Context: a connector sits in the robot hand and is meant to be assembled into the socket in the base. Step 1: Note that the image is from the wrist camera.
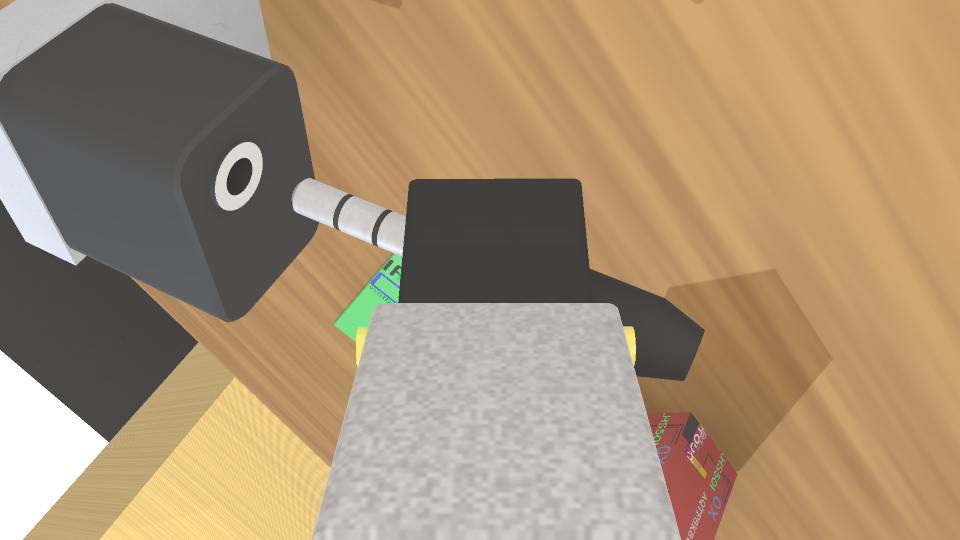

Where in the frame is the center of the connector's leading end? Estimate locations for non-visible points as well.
(299, 193)
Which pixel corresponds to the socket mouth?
(239, 176)
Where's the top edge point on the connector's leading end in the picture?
(304, 181)
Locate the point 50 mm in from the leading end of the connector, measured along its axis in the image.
(567, 303)
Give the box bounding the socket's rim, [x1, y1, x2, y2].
[226, 157, 252, 195]
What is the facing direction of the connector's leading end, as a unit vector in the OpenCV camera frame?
[-0.89, -0.36, 0.29]
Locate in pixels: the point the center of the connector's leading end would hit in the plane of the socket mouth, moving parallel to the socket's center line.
(248, 172)
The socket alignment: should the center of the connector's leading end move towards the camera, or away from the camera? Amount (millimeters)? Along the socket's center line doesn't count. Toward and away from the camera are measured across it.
towards, 2 mm
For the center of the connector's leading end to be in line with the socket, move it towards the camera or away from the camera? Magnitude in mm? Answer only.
towards, 2 mm
